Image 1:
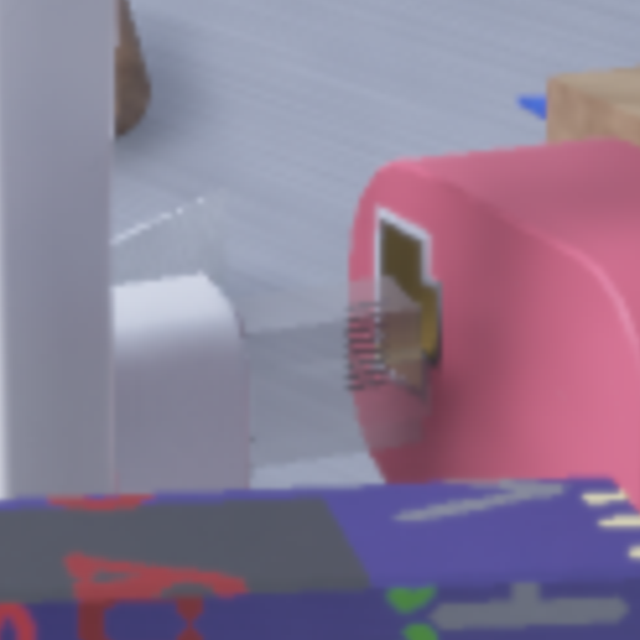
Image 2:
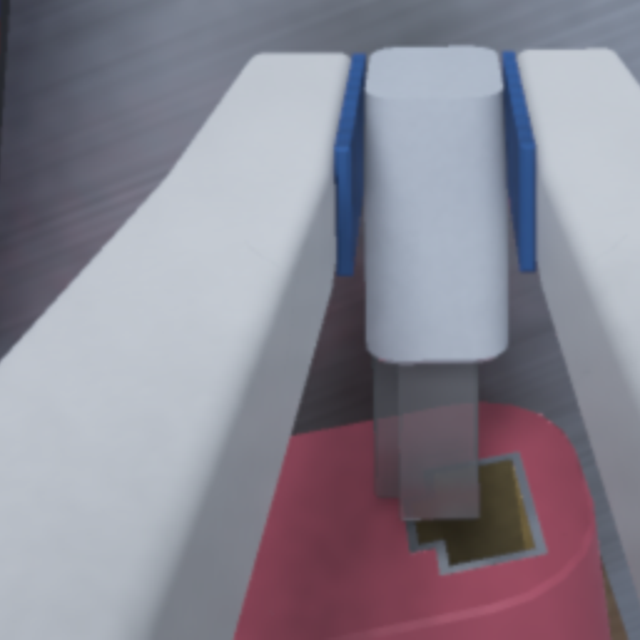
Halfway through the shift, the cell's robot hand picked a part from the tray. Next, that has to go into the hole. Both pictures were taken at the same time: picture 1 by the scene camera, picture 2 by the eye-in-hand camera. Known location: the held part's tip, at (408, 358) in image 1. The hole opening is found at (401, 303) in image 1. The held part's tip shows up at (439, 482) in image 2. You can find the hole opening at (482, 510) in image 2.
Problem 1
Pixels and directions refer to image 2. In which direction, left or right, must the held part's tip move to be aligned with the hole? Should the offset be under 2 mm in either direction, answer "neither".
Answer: Right
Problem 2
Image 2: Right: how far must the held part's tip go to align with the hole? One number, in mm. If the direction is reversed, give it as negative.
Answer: +3.3
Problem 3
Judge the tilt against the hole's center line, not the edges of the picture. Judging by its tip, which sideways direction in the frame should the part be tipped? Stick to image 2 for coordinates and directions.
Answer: Right
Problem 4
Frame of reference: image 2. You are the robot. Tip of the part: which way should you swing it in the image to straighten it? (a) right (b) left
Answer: a
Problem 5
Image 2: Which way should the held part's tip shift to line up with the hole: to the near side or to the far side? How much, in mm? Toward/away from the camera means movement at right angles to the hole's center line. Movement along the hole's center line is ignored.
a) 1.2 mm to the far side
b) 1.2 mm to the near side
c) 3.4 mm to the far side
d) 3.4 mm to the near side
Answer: d
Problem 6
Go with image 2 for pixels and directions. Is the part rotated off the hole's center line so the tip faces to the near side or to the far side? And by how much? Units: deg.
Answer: Near side, 4°
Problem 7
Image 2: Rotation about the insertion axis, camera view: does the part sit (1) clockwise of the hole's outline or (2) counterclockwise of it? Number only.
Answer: 1
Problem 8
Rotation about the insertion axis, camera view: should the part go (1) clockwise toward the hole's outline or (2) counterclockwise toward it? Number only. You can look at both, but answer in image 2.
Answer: 2
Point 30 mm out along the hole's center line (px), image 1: (55, 346)
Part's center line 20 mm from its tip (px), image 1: (166, 394)
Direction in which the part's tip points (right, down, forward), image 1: [0.97, -0.12, 0.20]
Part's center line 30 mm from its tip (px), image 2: (435, 154)
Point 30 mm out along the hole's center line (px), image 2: (434, 191)
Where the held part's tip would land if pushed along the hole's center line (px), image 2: (440, 492)
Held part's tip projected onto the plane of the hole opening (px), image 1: (419, 356)
